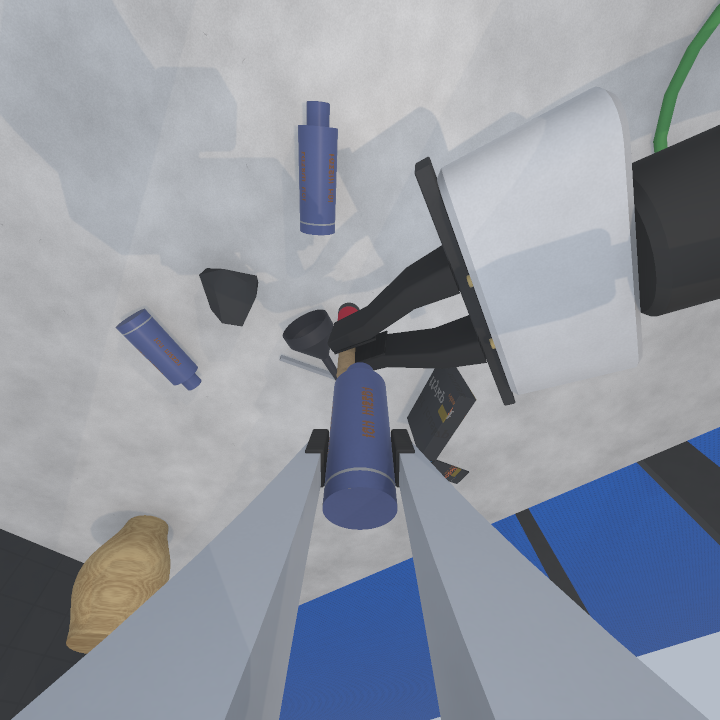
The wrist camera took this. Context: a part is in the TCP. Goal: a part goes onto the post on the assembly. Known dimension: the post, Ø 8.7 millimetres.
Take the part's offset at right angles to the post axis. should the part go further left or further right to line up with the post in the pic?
further left
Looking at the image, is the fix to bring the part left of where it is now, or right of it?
The fix is to bring it left.
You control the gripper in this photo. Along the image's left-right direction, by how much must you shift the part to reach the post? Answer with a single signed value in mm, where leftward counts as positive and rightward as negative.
+6.8 mm
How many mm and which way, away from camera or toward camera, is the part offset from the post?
1.7 mm toward the camera.
